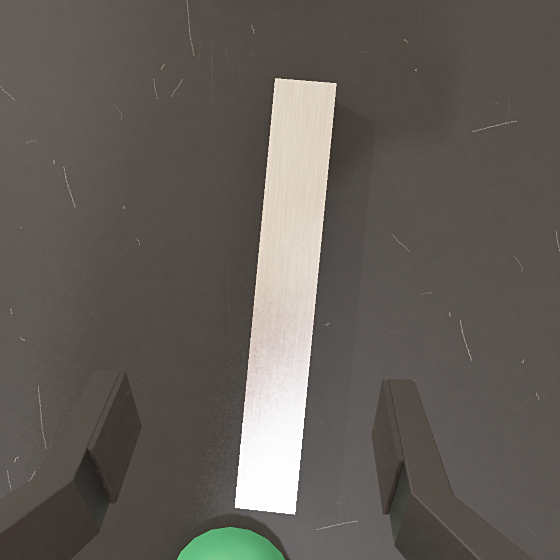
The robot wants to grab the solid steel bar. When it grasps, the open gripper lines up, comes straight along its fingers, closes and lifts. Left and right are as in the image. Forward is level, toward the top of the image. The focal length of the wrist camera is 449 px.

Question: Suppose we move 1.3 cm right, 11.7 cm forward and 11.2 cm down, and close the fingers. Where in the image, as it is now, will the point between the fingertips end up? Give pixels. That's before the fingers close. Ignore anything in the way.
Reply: (298, 115)

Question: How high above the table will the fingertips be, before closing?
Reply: 2.9 cm

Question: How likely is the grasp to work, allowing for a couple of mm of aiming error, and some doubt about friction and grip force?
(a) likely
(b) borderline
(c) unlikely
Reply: c

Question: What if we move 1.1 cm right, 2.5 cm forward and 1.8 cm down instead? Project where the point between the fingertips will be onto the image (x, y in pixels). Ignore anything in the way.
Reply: (293, 308)

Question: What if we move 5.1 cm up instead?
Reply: (226, 497)

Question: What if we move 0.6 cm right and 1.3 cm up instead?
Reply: (275, 418)

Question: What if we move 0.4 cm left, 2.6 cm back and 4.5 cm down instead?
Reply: (254, 437)

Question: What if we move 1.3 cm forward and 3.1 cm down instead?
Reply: (262, 340)

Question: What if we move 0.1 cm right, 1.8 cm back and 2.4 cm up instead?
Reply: (249, 518)

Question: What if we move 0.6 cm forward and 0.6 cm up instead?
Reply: (252, 388)
